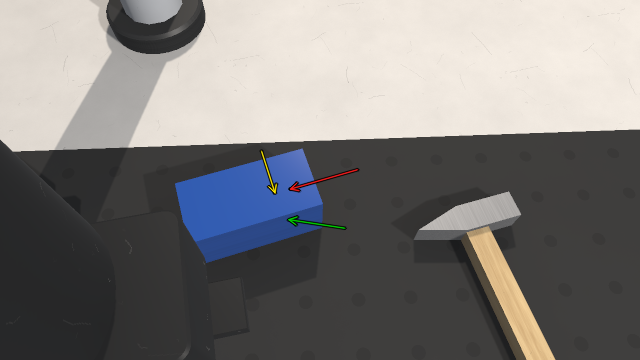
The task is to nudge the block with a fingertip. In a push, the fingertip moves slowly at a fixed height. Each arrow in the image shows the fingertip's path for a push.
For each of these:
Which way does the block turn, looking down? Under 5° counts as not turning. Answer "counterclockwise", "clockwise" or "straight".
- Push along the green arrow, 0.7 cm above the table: straight
